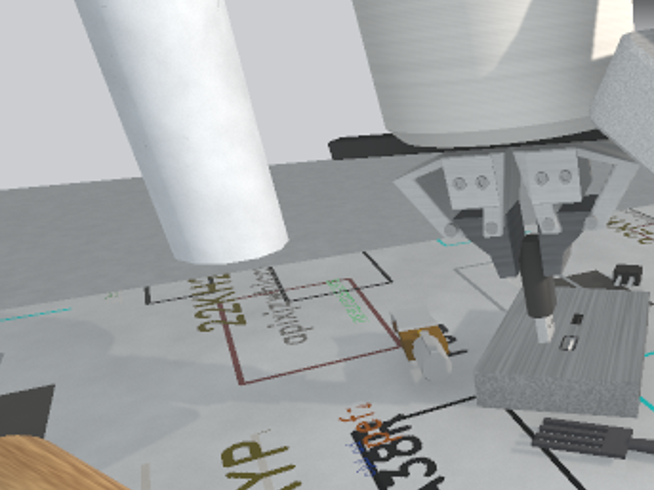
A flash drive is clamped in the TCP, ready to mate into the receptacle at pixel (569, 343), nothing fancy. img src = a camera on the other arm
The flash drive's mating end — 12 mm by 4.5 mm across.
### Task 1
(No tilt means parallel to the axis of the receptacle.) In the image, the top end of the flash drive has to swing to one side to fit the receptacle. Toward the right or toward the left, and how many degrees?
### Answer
Toward the right, 6°

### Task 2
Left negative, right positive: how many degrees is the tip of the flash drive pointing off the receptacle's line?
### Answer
6°

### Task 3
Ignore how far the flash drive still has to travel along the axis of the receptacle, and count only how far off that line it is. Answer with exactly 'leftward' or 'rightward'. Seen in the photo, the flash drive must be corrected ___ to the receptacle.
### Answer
rightward

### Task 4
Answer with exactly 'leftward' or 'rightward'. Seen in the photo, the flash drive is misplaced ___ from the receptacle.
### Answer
leftward

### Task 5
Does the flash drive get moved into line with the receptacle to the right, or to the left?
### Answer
right

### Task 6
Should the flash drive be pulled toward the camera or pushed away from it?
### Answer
pushed

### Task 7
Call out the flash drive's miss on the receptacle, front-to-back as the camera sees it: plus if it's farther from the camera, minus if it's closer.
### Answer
-26.6 mm
